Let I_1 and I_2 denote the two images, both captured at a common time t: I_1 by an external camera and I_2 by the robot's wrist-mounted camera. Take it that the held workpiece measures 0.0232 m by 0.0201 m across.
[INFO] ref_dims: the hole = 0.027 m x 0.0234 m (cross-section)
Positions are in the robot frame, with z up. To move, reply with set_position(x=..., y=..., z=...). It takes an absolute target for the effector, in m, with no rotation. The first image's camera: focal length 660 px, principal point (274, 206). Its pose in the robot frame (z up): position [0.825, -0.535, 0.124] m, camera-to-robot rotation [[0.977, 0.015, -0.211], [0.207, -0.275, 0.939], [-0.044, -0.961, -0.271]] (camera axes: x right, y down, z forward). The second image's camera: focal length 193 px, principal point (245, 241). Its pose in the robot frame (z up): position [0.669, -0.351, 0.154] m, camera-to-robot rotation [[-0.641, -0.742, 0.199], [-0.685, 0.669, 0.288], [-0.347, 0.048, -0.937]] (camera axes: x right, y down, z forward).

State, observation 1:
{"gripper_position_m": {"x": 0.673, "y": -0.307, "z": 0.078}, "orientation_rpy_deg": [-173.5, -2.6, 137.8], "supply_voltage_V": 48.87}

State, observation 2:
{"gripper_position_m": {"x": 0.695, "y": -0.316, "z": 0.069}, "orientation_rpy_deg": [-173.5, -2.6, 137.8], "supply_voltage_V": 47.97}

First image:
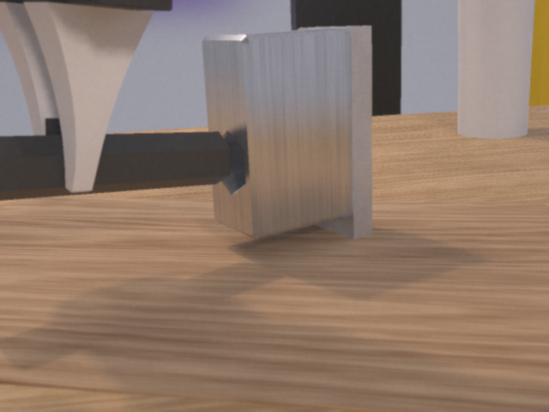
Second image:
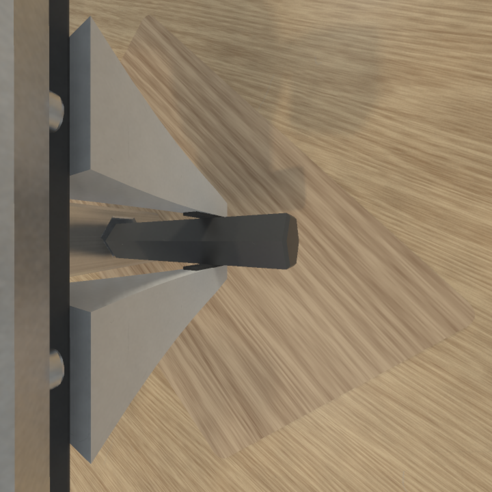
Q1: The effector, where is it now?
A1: {"x": 0.695, "y": -0.316, "z": 0.069}

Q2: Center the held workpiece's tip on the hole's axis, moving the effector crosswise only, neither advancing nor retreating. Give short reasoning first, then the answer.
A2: Now at {"x": 0.695, "y": -0.316, "z": 0.069}
Move by {"x": 0.002, "y": -0.002, "z": -0.003}
x: 0.695 + 0.002 = 0.697
y: -0.316 - 0.002 = -0.318
z: 0.069 - 0.003 = 0.066
Answer: set_position(x=0.697, y=-0.318, z=0.066)

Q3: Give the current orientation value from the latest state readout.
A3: [-173.5, -2.6, 137.8]

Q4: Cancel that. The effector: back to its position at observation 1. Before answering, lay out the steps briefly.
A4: Now at {"x": 0.695, "y": -0.316, "z": 0.069}
Move by {"x": -0.022, "y": 0.009, "z": 0.009}
x: 0.695 - 0.022 = 0.673
y: -0.316 + 0.009 = -0.307
z: 0.069 + 0.009 = 0.078
Answer: set_position(x=0.673, y=-0.307, z=0.078)
